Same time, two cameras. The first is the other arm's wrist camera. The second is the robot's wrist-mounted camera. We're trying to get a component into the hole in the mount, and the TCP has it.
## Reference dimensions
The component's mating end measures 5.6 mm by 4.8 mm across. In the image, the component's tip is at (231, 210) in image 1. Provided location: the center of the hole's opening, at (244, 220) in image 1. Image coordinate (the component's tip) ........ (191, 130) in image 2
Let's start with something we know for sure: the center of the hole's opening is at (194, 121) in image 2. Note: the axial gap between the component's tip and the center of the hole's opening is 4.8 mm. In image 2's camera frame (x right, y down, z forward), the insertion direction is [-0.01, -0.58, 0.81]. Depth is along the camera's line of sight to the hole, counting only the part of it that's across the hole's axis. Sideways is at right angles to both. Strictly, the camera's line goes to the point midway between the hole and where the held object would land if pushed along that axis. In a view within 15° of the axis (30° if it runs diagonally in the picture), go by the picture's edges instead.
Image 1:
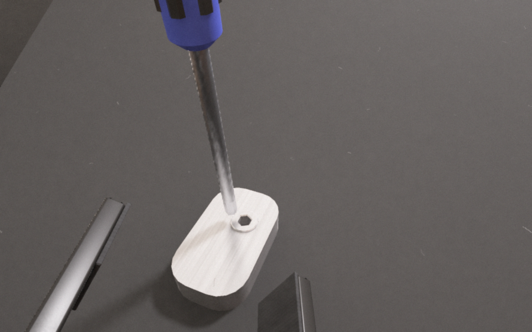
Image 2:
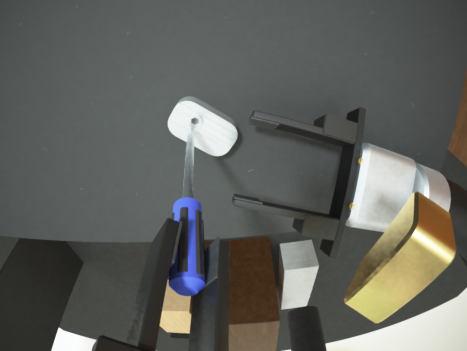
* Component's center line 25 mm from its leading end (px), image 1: (224, 175)
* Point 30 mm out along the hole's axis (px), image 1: (240, 172)
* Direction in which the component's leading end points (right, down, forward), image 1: [0.03, 0.66, 0.75]
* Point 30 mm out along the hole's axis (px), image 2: (188, 138)
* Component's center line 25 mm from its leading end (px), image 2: (190, 146)
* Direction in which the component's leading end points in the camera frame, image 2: [-0.12, -0.62, 0.78]
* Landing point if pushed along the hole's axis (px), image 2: (192, 127)
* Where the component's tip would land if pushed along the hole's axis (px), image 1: (232, 217)
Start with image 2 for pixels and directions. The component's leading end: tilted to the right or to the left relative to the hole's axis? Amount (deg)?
Left, 7.1 degrees
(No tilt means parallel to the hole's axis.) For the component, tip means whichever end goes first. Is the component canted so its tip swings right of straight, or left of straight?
Left
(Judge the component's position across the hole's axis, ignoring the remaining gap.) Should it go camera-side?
Yes.
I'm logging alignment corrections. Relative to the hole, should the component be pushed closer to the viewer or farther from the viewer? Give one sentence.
It should be pushed closer to the viewer.
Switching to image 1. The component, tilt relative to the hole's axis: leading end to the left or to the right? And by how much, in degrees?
Right, 2.5 degrees
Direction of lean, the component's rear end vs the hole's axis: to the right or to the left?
Left
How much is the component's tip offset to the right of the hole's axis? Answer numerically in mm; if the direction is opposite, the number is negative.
-5.5
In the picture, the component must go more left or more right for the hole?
More right
